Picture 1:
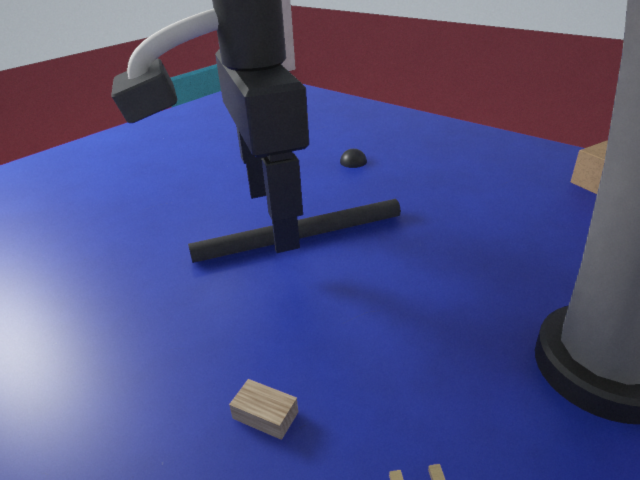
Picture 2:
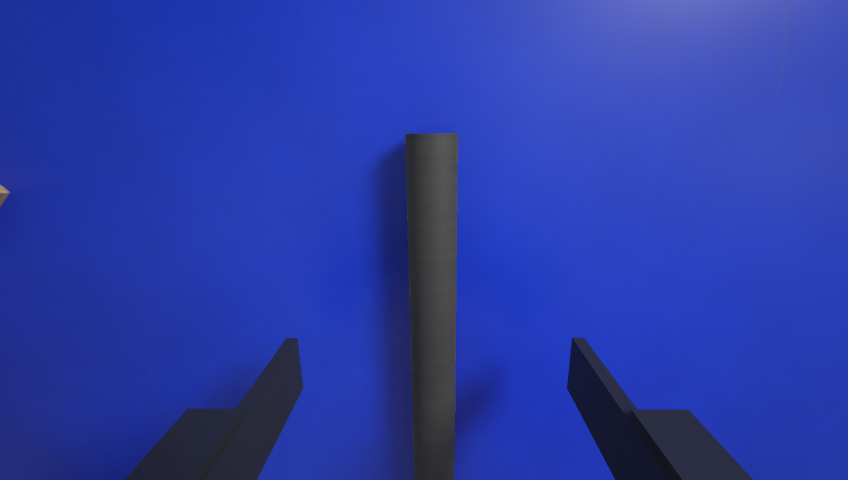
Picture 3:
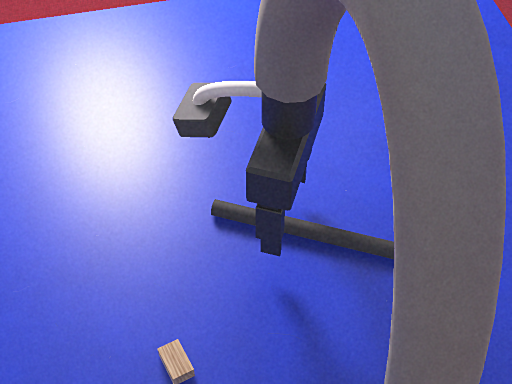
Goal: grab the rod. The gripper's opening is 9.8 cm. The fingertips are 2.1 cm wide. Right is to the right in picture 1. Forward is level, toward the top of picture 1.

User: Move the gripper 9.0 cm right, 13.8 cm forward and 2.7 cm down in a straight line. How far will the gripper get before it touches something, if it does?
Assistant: About 6.9 cm
